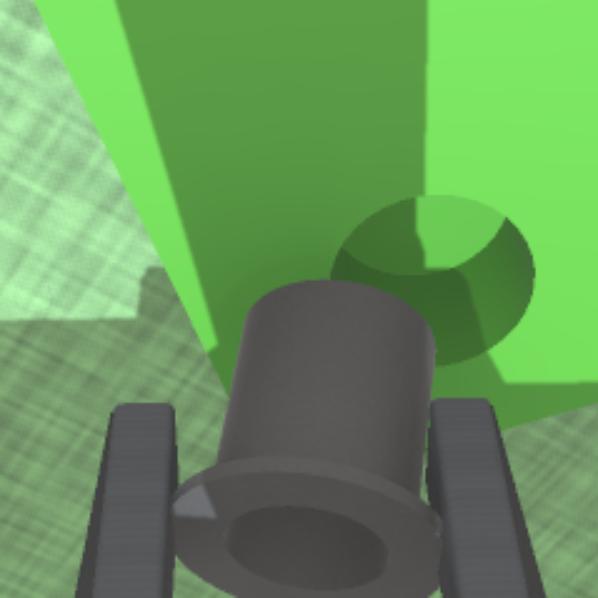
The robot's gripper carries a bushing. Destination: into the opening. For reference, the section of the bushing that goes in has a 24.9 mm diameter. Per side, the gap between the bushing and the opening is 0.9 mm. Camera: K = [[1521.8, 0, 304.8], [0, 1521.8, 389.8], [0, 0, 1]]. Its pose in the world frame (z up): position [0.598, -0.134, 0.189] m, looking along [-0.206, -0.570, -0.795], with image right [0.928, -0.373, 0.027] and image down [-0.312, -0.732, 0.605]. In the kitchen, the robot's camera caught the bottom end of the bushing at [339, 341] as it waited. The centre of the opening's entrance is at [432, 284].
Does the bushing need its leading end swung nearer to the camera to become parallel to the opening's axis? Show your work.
If it were straight, the bushing would be seen about 36° from end-on
It's seen about 53° from end-on
Its tail end leans 53 - 36 = 17° further from the camera, so its leading end points nearer to the camera
Answer: no

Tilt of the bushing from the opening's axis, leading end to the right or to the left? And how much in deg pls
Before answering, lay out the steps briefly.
Leading end at [339, 341]
30 mm back along its center line: [307, 544]
If it were straight, that would be at [351, 496]
The difference has a component of 52.5 px to the left
At about 8.7 px/mm, that's 52.5 / 8.7 = 6.0 mm
Its tail end leans asin(6.0 / 30) = 12° that way, so its leading end points to the right
Answer: right, 12°

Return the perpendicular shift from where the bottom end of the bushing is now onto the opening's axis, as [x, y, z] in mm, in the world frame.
[13.1, -0.1, 0.0]

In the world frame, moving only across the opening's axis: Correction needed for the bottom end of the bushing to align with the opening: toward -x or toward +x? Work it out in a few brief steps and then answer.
Move to the right ≈ 12.7 mm, along [0.97, -0.25, 0.00]
Move further from the camera ≈ -3.2 mm, along [-0.25, -0.97, 0.00]
x: 12.7 × 0.97 + -3.2 × -0.25 = 13.1 mm
Answer: +x

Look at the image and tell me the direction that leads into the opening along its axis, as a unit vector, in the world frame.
[0.00, 0.00, -1.00]

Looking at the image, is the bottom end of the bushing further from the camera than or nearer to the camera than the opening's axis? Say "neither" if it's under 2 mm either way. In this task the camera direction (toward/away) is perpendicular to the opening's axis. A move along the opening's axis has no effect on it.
further

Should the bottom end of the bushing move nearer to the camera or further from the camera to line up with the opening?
nearer

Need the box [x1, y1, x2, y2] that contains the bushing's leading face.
[243, 279, 435, 398]

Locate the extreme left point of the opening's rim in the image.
[330, 297]

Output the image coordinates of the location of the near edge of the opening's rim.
[423, 195]

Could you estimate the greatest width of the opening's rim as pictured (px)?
206 px

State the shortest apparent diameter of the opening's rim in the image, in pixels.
170 px

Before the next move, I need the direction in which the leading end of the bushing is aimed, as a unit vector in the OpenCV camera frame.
[0.14, -0.81, 0.57]

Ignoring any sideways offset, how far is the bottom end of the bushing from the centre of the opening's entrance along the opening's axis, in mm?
5.6 mm

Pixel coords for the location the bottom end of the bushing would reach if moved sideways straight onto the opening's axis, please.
[436, 309]

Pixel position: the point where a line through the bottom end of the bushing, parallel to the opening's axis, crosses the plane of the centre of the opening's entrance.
[337, 317]
